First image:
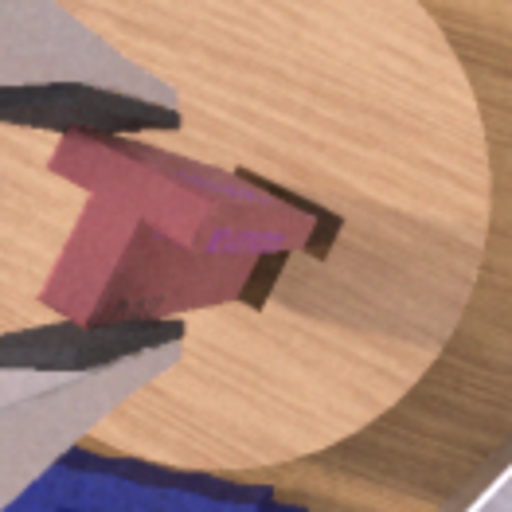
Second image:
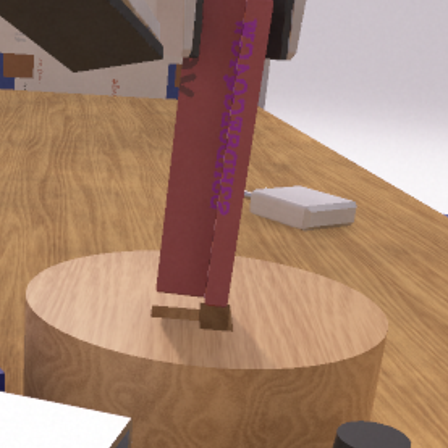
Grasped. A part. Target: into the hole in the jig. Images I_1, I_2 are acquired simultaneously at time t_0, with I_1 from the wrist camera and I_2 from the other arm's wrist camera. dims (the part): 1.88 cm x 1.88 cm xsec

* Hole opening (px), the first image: (263, 245)
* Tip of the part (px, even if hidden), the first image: (243, 242)
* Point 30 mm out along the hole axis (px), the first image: (220, 248)
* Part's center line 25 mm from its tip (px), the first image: (209, 241)
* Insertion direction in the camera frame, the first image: [0.34, 0.01, 0.94]
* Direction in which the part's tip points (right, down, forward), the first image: [0.31, 0.03, 0.95]
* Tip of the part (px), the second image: (191, 292)
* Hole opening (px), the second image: (191, 314)
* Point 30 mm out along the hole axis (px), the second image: (202, 203)
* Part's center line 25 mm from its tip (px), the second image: (203, 200)
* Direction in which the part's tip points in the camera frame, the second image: [-0.09, 0.91, 0.41]
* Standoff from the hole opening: 5 mm
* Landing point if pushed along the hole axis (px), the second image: (189, 311)
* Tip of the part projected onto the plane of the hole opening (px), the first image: (250, 242)

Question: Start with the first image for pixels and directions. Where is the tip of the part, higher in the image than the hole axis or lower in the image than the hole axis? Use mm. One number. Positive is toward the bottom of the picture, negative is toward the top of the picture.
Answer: -1

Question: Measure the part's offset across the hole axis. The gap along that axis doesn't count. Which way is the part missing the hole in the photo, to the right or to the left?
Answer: It's missing it to the left.

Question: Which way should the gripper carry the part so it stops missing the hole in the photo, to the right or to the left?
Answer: It should carry it to the right.
